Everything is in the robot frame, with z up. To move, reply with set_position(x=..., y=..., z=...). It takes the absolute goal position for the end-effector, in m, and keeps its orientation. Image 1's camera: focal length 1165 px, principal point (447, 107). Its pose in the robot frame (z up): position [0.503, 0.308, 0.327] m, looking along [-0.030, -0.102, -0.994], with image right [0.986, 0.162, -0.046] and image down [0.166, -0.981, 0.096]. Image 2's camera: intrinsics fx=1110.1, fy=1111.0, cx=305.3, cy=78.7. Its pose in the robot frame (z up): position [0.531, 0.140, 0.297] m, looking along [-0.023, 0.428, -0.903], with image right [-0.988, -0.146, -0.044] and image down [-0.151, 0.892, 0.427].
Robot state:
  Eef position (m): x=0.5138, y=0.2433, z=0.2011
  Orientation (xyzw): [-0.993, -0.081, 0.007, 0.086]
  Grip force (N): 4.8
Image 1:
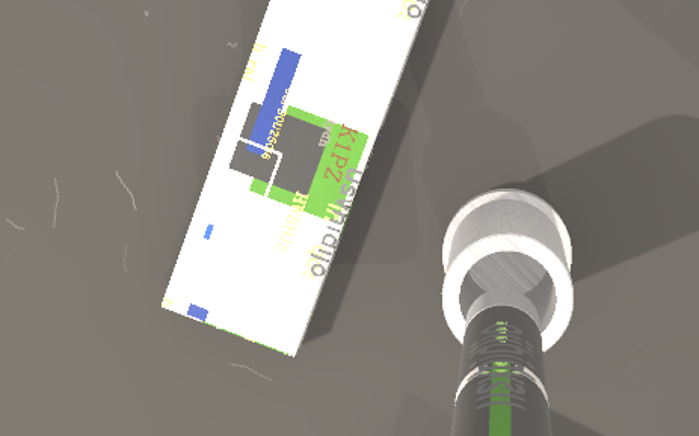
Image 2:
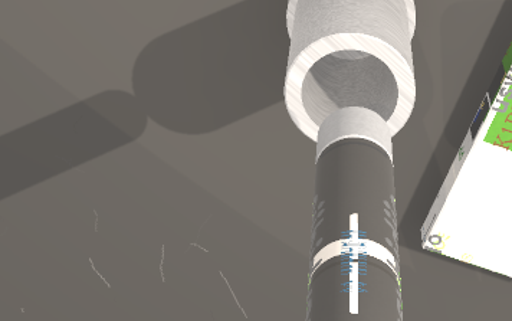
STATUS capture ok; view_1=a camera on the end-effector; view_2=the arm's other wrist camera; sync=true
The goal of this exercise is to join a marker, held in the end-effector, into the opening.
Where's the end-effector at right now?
x=0.5138, y=0.2433, z=0.2011
